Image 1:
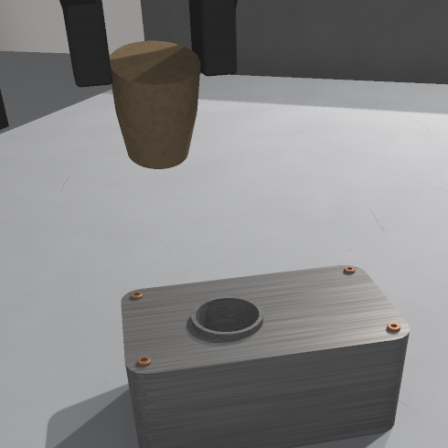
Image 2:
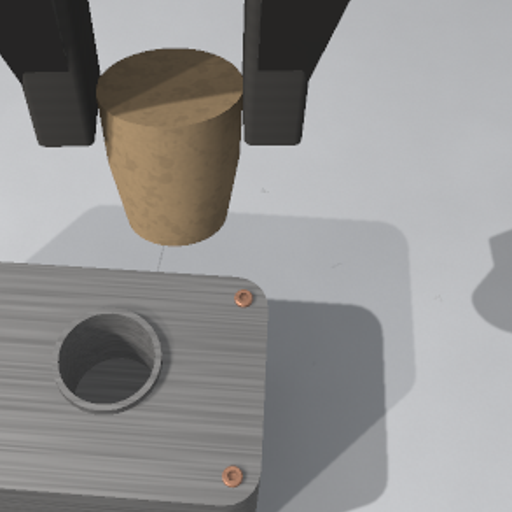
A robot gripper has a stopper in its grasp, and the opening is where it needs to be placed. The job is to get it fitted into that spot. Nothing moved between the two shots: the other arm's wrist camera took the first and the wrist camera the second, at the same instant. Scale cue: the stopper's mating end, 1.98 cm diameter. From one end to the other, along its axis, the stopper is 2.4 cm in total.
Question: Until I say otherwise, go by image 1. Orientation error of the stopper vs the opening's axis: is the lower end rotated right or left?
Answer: Left
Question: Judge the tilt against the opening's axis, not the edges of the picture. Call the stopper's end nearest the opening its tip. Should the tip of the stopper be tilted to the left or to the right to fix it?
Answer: The tip should be tilted to the right.
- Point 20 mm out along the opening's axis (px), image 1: (224, 257)
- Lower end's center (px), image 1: (158, 151)
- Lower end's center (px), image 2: (177, 212)
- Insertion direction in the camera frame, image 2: [0.01, 0.57, 0.82]
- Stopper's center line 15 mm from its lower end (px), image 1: (156, 96)
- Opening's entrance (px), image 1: (227, 314)
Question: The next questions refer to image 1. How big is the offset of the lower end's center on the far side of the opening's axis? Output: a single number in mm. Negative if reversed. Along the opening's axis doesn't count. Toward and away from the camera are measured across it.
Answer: -4
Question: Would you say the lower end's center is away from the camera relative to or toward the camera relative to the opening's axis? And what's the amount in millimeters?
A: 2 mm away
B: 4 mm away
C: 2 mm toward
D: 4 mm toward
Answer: D
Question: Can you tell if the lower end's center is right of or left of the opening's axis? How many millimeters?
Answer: Left, 16 mm
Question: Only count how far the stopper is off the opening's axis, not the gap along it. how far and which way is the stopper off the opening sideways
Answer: 16 mm left
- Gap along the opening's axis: 54 mm
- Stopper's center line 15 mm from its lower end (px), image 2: (172, 134)
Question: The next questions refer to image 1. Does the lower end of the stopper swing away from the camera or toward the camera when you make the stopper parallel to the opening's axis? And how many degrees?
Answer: Toward, 17°
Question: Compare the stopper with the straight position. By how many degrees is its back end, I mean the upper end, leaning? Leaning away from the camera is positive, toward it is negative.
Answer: -17°
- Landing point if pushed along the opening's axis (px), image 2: (187, 353)
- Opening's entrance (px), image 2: (106, 357)
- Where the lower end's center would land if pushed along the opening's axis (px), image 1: (175, 324)
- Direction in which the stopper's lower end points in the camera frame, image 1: [-0.06, 0.64, 0.76]
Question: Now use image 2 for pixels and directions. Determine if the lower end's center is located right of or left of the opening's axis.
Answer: Right
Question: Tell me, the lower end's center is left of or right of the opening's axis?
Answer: Right
